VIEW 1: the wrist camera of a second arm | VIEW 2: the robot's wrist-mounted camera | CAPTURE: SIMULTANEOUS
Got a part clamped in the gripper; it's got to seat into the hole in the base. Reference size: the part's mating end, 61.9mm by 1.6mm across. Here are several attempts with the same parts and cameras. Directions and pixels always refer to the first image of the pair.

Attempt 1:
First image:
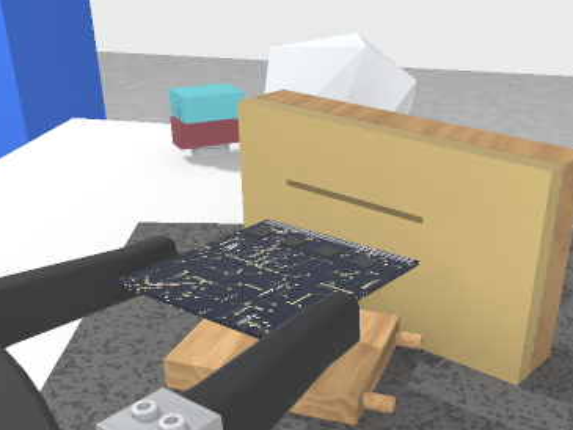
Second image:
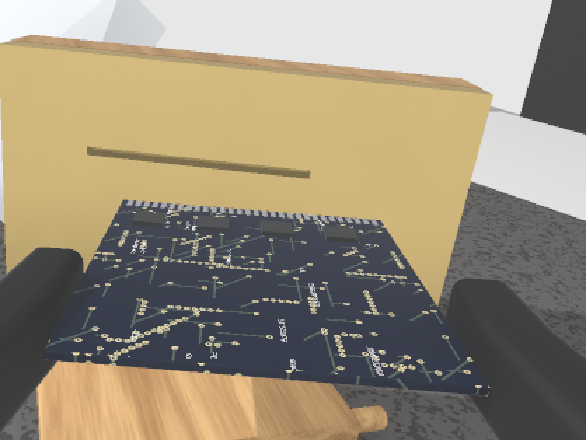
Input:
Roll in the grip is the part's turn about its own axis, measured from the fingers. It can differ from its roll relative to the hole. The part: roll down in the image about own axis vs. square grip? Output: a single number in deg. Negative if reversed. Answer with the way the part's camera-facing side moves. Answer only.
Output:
2

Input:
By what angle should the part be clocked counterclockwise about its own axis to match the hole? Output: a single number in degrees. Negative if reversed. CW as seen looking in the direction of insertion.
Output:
-1

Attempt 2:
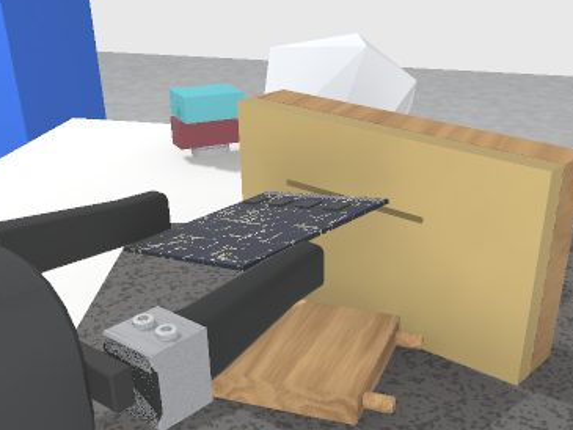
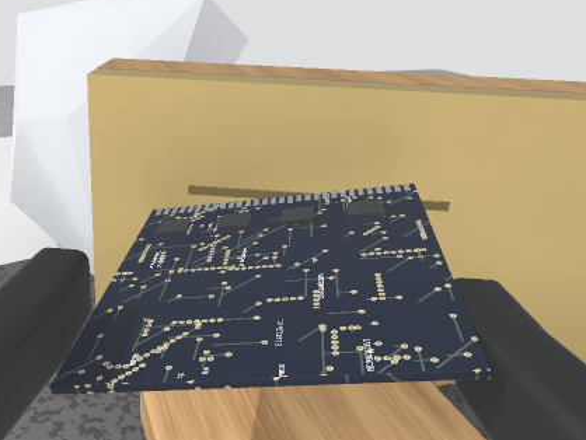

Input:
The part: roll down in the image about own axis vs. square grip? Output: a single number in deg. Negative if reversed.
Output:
-12

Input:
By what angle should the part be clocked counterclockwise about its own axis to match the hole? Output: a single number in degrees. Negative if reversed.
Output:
-12

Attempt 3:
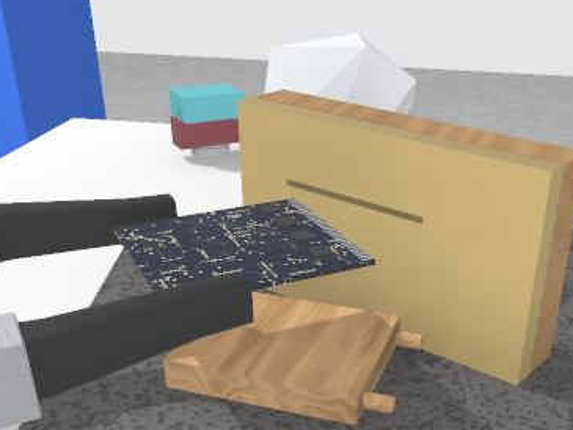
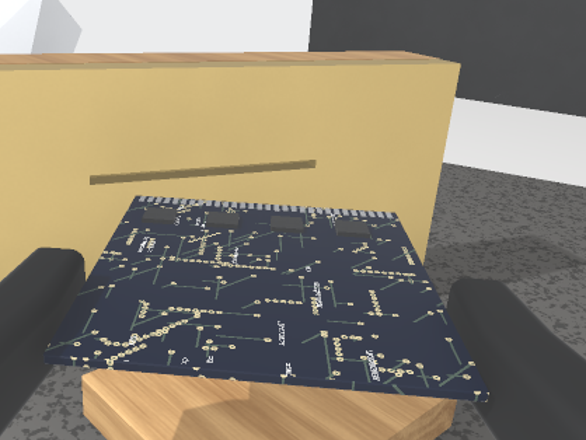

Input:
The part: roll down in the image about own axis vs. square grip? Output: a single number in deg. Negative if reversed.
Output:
0

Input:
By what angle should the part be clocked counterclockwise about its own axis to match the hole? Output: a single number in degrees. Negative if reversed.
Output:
0

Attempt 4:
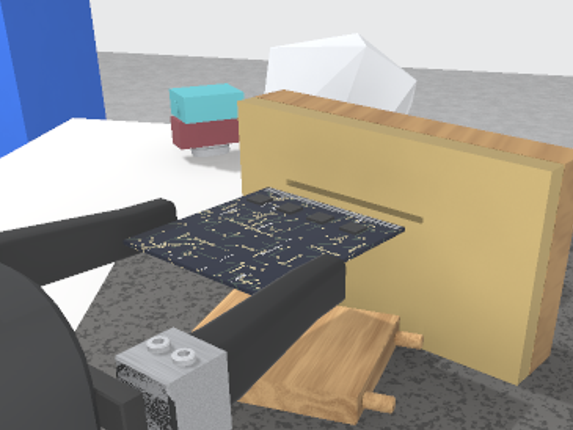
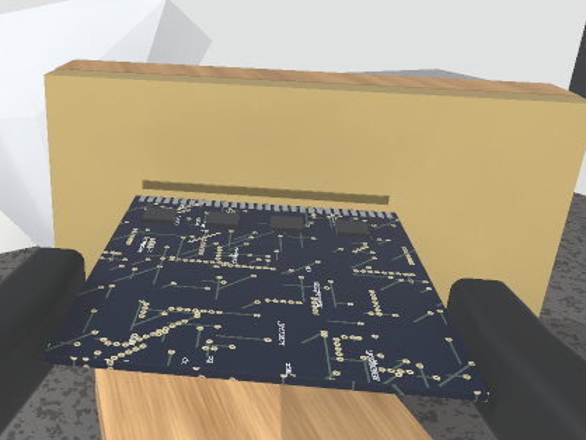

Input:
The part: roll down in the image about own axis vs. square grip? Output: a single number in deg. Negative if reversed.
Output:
0

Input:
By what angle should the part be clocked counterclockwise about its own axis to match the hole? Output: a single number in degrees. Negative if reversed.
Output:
0

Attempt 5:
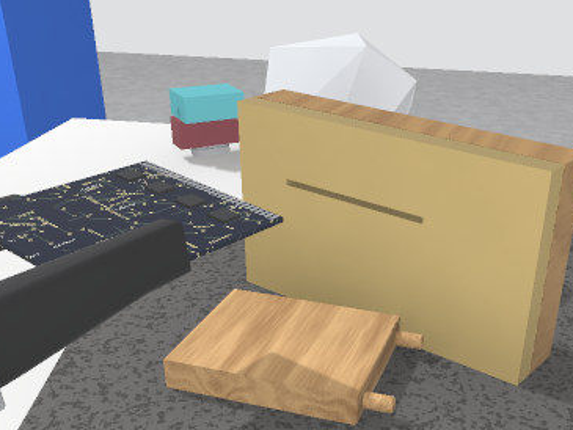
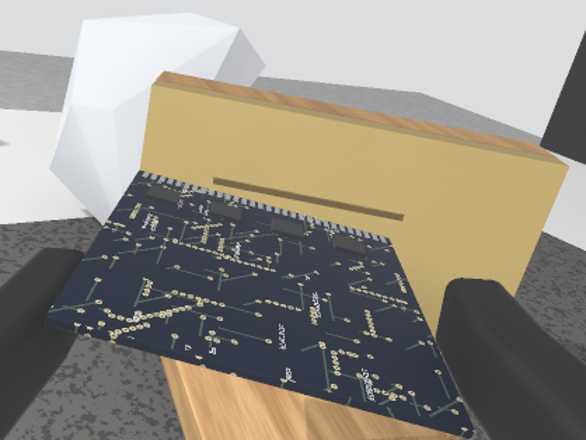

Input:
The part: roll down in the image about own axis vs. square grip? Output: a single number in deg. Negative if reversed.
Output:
12

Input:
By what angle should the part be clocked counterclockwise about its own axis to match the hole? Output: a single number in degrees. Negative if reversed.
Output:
4

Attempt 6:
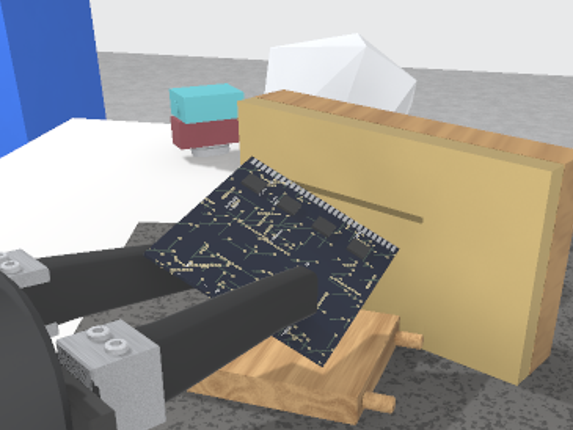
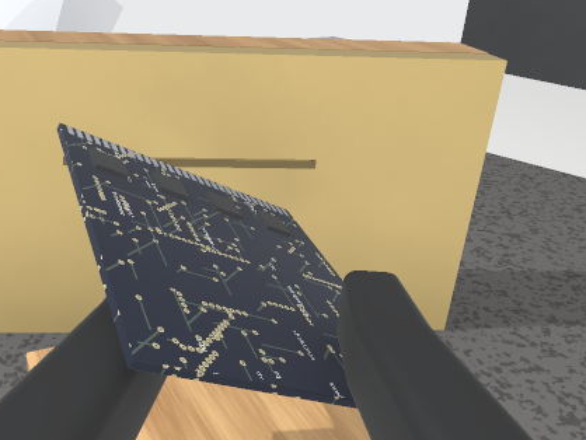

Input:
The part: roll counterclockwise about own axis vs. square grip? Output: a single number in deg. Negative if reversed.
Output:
-30

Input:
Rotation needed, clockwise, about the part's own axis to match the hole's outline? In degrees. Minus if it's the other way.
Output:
-27
